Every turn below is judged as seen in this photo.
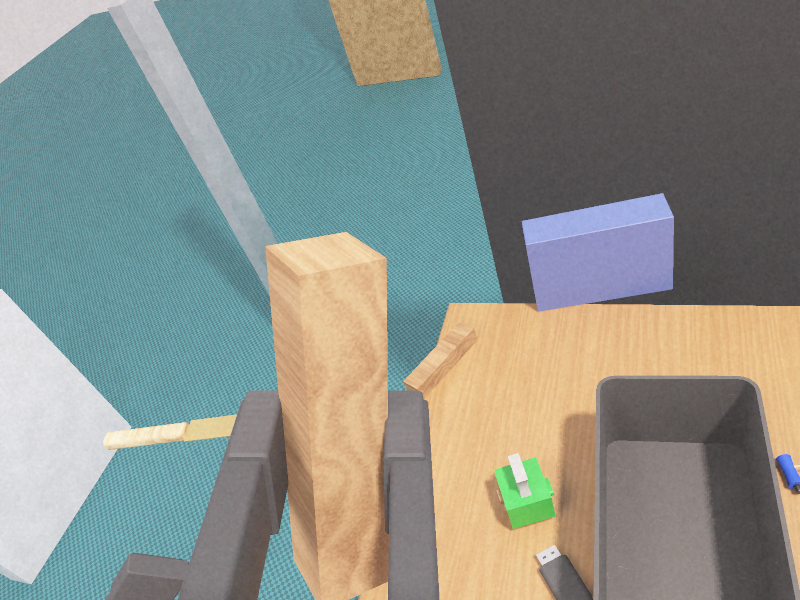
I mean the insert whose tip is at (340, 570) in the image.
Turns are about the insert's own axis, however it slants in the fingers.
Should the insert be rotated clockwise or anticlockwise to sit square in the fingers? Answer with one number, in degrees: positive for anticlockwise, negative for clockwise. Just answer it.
-30
